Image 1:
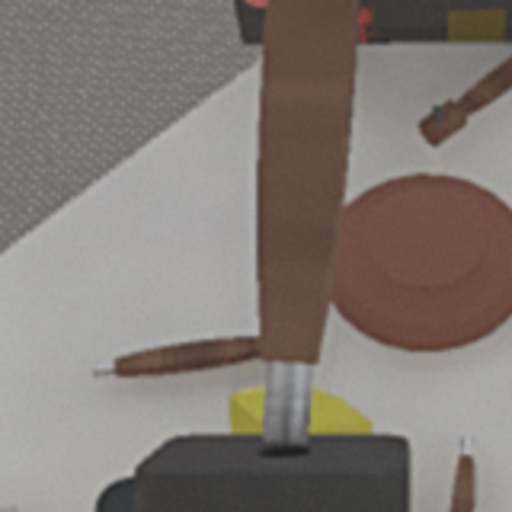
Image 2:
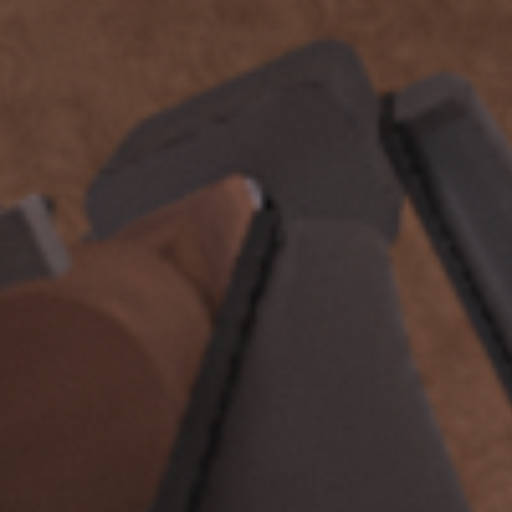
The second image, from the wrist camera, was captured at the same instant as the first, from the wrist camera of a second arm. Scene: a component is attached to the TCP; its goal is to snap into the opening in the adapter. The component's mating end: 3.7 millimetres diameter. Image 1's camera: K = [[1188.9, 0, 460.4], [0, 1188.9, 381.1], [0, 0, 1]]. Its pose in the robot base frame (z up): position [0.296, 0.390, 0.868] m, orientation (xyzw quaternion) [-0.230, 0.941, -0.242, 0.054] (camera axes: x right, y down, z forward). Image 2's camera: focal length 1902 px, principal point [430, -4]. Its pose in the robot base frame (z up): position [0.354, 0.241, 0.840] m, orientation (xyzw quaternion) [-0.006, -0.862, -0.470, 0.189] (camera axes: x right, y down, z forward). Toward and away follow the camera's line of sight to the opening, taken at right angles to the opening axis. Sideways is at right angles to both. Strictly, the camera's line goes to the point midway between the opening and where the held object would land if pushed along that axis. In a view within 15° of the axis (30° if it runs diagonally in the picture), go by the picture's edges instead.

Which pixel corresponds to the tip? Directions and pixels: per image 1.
[285, 442]

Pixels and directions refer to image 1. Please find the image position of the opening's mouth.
[283, 452]

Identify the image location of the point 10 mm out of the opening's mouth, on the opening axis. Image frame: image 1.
[280, 324]

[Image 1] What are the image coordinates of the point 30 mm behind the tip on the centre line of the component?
[310, 63]

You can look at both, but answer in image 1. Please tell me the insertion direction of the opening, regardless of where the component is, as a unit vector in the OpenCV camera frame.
[0.00, 0.99, 0.16]

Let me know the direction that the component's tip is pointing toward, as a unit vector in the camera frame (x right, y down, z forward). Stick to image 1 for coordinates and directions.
[-0.07, 1.00, 0.02]

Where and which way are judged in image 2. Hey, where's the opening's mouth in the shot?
[251, 220]

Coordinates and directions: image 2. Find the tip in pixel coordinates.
[238, 201]

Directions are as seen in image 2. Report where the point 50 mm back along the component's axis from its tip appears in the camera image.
[105, 350]

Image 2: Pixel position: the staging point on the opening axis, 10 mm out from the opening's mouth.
[233, 264]

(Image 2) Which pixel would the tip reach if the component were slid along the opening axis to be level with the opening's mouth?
[238, 200]

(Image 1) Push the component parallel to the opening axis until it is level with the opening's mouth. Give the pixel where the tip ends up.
[285, 447]

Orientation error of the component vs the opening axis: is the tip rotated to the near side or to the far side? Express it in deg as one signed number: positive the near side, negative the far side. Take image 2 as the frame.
-8

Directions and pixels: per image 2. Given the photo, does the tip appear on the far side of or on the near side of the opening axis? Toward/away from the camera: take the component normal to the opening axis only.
Near side

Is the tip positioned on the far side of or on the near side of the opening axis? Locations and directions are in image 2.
Near side

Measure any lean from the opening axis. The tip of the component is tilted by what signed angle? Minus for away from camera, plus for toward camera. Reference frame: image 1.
+7°

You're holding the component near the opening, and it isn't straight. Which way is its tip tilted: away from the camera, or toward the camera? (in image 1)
toward

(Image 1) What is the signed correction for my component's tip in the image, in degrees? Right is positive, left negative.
5°

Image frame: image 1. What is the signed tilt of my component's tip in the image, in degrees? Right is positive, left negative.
-5°

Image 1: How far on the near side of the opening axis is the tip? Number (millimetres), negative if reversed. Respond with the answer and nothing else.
-1.7

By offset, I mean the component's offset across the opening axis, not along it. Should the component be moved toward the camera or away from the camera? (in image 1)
toward the camera
